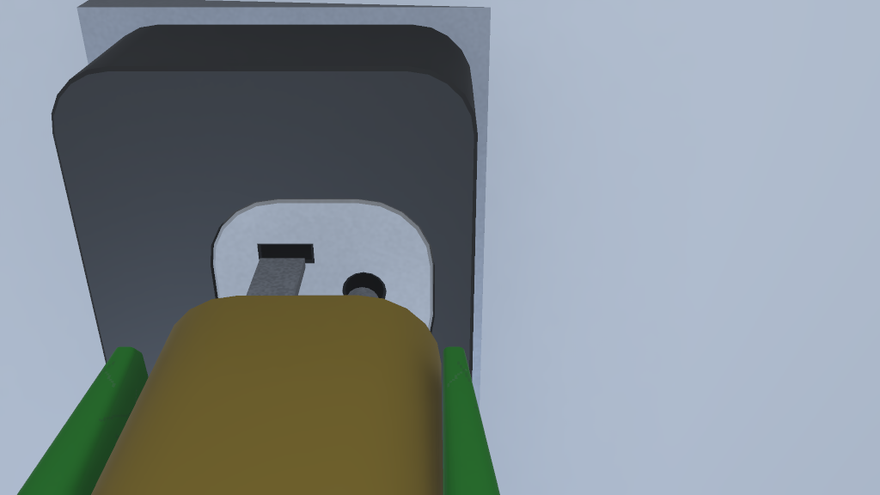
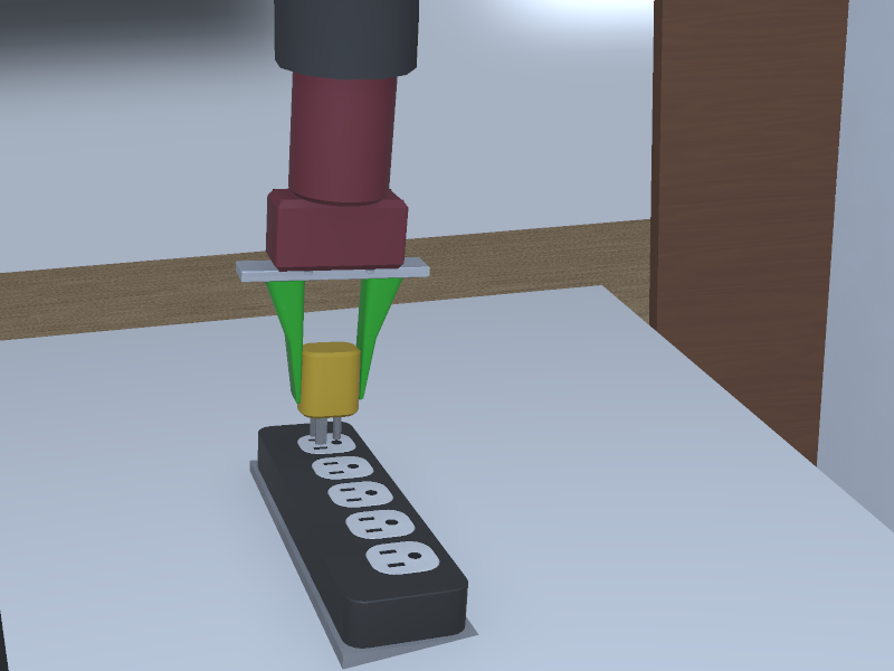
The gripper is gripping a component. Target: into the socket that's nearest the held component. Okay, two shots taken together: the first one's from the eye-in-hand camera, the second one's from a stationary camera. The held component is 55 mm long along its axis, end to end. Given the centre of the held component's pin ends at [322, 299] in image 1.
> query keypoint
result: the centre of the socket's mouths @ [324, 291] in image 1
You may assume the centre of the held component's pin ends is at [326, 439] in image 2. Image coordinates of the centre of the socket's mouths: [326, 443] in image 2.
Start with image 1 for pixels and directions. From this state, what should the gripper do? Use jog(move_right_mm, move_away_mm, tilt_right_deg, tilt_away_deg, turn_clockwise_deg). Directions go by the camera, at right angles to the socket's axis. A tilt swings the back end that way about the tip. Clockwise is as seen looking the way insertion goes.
jog(0.0, 0.0, 0, 1, 0)
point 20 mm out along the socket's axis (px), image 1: [305, 373]
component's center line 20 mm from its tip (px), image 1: [303, 384]
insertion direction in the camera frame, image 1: [0.00, -0.48, 0.88]
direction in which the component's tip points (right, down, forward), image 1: [-0.01, -0.47, 0.88]
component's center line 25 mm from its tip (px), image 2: [328, 398]
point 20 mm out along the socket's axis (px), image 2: [327, 410]
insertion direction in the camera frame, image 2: [-0.06, 0.96, 0.28]
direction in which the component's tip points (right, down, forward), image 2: [-0.06, 0.96, 0.27]
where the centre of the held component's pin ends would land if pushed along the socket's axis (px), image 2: [326, 443]
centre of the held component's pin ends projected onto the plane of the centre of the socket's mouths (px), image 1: [324, 291]

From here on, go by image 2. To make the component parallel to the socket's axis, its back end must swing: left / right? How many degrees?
0°
